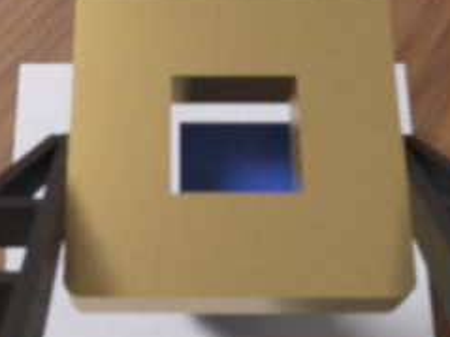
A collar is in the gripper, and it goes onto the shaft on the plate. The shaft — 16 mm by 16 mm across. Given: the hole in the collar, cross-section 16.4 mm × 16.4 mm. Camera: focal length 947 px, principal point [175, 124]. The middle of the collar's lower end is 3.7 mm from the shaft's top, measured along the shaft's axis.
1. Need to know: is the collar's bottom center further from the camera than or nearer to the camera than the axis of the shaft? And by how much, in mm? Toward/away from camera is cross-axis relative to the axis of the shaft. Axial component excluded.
0 mm
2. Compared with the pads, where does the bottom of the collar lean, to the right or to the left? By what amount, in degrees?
0°
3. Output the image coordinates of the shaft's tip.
[236, 173]
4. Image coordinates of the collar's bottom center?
[231, 159]
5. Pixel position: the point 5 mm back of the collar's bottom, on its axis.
[233, 145]
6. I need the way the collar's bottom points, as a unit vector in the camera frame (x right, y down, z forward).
[0.00, 0.40, 0.92]
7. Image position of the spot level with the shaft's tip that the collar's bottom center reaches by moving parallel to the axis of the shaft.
[230, 169]
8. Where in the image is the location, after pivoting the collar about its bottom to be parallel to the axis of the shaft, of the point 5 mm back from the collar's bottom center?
[233, 145]
